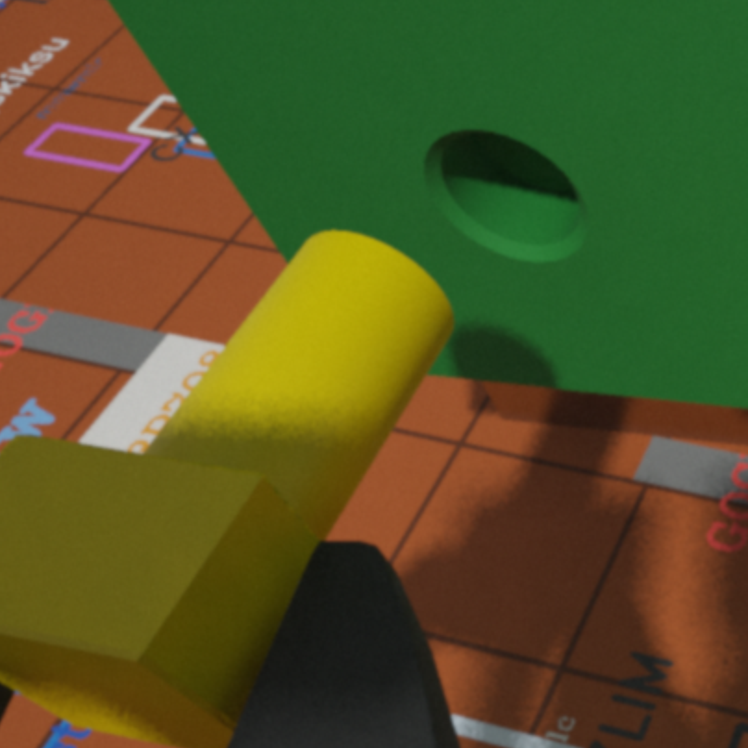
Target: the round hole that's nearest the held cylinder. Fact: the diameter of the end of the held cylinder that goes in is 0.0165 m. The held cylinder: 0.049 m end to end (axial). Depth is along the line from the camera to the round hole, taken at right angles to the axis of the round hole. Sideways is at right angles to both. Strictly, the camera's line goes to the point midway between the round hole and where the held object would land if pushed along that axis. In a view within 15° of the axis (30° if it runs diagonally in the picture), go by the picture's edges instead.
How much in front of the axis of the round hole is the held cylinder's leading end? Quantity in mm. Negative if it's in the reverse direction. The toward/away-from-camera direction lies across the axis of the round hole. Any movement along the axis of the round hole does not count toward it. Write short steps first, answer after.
Tip at [379, 292], round hole at [507, 200]
Gap along the axis ≈ 22.7 mm
Pushed straight in, it lands at [453, 156]
Its miss has a component of 10.2 px toward the viewer
Scale that way ≈ 5.51 px/mm
Offset = 10.2 / 5.51 = 1.9 mm
Answer: +1.9
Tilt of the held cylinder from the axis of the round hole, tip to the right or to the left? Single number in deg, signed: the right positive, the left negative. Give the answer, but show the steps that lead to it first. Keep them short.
Tip at [379, 292]
30 mm back along its center line: [227, 513]
If it were straight, that would be at [252, 523]
The difference has a component of 27.2 px to the left
At about 12.36 px/mm, that's 27.2 / 12.36 = 2.2 mm
Its back end leans asin(2.2 / 30) = 4° that way, so its tip points to the right
Answer: +4
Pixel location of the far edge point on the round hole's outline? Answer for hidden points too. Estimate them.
[485, 238]
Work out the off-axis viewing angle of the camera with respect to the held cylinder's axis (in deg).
56 degrees
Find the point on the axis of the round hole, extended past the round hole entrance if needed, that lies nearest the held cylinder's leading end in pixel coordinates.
[441, 334]
